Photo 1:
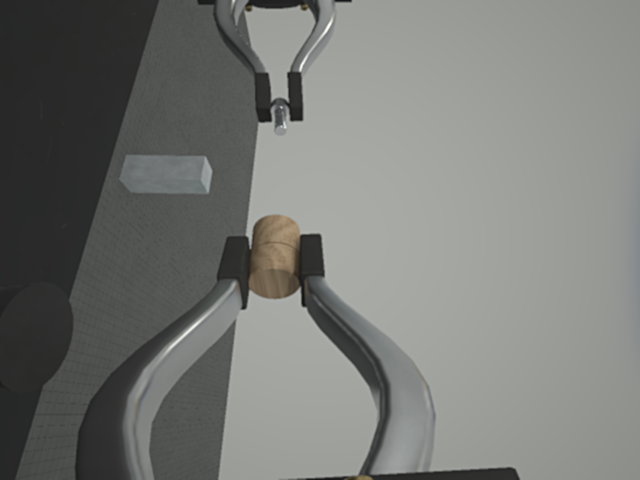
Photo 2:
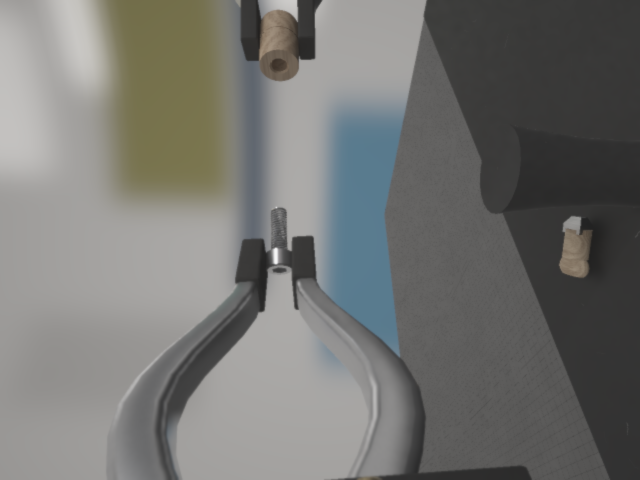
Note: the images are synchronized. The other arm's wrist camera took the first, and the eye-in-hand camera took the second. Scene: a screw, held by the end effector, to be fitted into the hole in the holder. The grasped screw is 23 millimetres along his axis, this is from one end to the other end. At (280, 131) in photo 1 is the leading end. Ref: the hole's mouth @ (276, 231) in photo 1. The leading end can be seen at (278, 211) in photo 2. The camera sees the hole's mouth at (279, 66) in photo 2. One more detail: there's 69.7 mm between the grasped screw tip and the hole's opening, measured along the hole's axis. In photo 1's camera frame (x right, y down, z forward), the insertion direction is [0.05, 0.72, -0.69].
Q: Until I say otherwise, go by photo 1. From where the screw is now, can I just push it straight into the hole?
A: Not yet. Tilt the screw's back end 4° to the far side, pivoting on its leading end. Then guide it straight in.
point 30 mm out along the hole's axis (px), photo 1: (278, 181)
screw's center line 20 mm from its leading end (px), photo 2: (279, 261)
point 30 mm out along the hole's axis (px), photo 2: (278, 122)
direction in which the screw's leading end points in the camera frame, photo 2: [-0.06, -0.89, 0.45]
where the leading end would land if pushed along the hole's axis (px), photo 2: (279, 66)
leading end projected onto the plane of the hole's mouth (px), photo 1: (276, 231)
